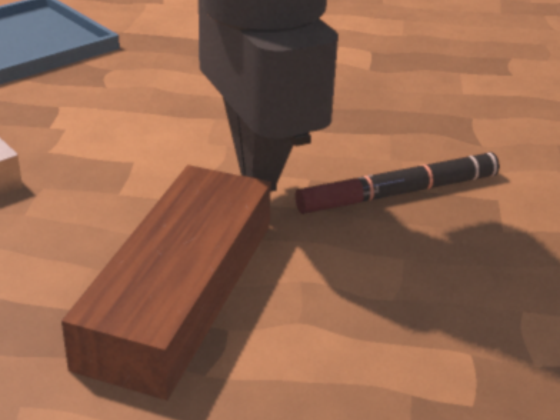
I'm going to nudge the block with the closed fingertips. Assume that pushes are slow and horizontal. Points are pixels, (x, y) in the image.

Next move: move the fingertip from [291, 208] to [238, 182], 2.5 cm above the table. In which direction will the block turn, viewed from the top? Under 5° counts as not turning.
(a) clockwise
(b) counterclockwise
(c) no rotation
b

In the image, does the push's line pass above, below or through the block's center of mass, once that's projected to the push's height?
Above it

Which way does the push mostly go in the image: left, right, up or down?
left
